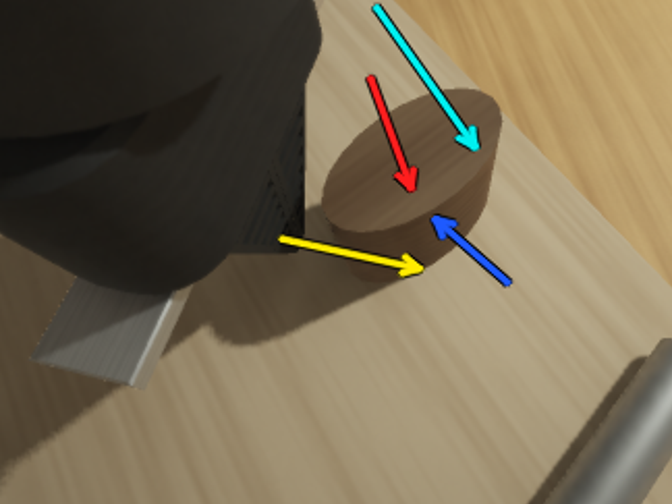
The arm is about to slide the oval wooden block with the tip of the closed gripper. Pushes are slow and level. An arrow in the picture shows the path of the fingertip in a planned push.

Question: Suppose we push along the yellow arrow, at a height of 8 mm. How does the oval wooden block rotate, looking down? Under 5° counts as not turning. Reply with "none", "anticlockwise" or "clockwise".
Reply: anticlockwise
